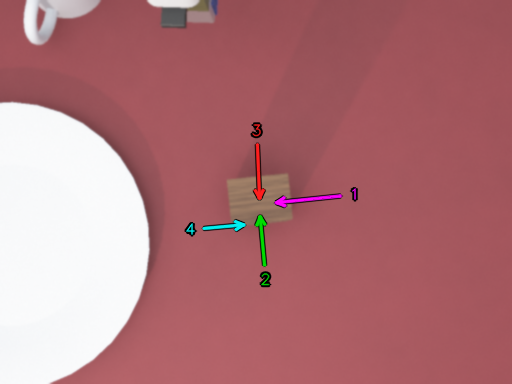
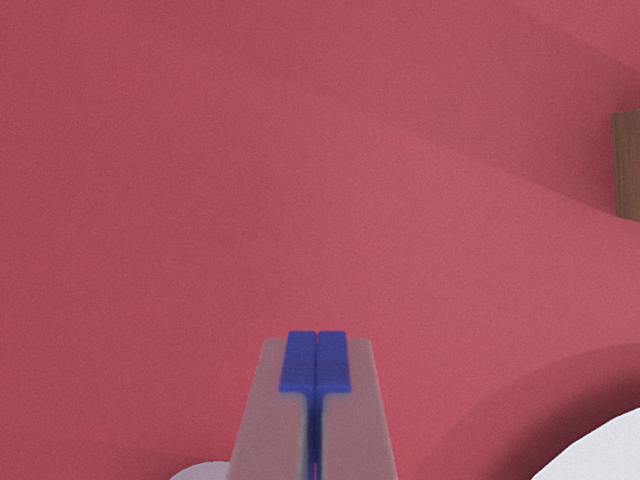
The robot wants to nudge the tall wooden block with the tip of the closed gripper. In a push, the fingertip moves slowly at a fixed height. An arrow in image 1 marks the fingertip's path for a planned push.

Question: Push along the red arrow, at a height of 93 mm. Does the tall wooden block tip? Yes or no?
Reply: Yes
